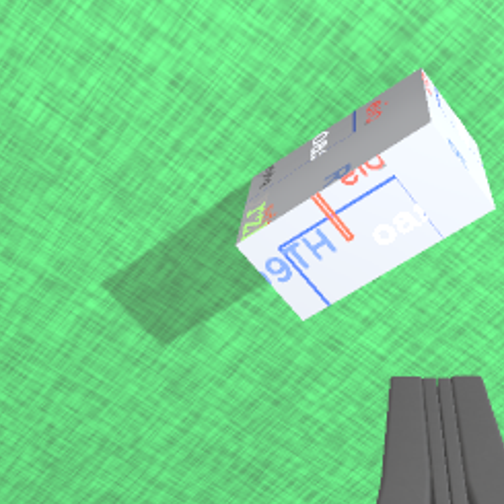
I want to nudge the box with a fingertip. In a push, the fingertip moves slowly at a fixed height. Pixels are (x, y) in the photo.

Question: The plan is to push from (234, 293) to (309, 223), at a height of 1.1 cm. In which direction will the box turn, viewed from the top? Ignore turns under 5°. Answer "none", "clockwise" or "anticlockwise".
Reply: none
